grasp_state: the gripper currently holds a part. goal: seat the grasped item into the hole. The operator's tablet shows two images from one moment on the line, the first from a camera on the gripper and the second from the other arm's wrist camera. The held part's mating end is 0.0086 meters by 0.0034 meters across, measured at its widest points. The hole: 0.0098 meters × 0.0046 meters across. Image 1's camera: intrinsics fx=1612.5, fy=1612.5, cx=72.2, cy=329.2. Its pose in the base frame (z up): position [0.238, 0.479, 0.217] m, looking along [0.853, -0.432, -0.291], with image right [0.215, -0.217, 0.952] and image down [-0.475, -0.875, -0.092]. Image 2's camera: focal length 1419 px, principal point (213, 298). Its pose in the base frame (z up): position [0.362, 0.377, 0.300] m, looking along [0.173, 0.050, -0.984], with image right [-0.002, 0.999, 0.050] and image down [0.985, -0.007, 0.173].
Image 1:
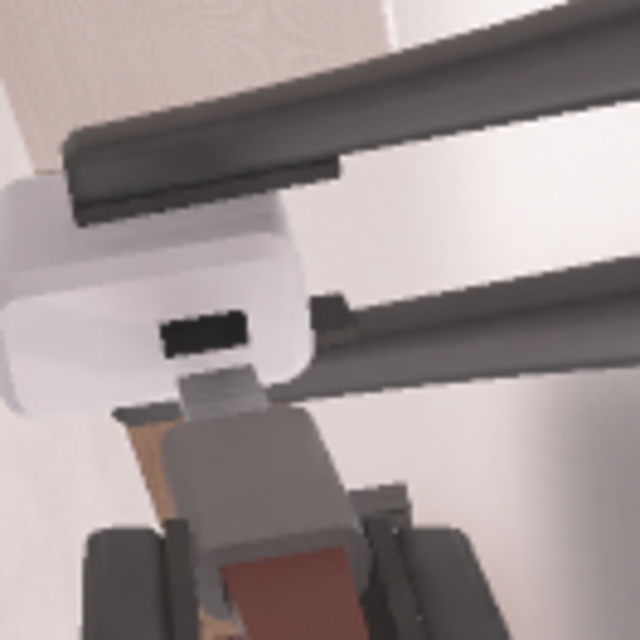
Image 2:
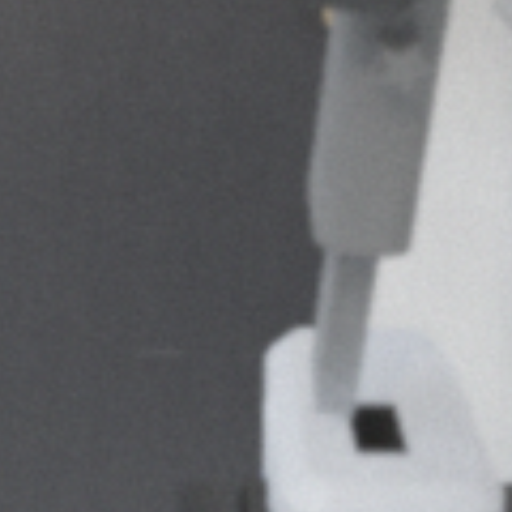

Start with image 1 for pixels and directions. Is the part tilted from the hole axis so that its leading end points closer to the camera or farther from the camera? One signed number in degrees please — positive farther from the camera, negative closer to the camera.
5

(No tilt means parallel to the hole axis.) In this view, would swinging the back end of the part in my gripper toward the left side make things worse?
No

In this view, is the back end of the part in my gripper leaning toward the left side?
No

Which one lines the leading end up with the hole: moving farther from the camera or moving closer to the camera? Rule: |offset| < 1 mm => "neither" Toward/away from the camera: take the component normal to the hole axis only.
closer

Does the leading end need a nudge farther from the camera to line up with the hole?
no

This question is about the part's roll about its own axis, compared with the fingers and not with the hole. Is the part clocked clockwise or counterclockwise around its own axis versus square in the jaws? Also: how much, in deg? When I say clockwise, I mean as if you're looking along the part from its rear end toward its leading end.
counterclockwise, 9 degrees
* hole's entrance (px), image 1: (204, 334)
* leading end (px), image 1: (215, 383)
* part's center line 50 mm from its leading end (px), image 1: (299, 620)
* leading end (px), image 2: (330, 390)
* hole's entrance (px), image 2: (376, 428)
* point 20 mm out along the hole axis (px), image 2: (389, 216)
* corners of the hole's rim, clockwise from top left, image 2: (345, 403), (395, 404), (409, 455), (356, 454)
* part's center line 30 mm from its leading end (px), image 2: (381, 62)
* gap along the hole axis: 4 mm
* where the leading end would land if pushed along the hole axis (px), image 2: (328, 430)
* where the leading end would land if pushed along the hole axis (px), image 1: (213, 367)

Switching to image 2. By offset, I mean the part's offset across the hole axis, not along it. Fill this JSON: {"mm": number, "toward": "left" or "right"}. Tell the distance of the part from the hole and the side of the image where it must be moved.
{"mm": 4, "toward": "right"}

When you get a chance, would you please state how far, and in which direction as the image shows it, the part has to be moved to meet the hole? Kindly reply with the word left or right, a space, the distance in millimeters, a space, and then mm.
right 4 mm
